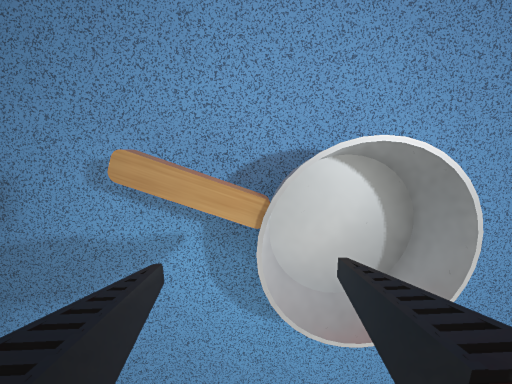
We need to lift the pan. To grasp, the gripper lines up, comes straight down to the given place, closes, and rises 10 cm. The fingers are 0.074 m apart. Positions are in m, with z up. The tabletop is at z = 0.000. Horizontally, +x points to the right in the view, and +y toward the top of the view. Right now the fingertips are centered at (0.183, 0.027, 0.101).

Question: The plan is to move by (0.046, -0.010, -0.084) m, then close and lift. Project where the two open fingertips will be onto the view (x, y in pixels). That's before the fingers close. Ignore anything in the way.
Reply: (260, 223) and (348, 221)

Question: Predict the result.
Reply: A finger hits the pan on the way in.

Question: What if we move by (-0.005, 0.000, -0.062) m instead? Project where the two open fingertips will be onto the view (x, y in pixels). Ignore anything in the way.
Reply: (192, 222) and (295, 219)

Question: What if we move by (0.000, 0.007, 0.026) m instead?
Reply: (126, 303) and (374, 293)
